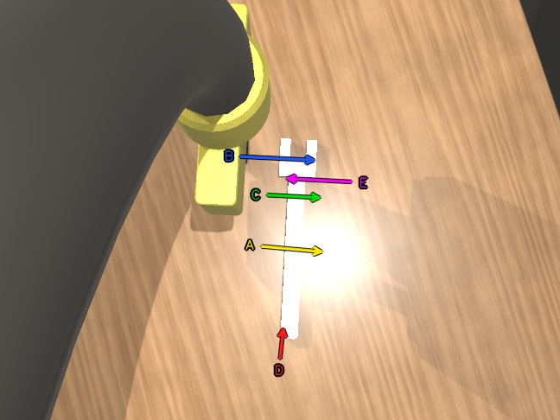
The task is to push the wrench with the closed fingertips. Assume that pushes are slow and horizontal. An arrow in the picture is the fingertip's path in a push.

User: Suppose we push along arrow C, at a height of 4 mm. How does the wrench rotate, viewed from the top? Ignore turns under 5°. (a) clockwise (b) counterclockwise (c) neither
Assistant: a
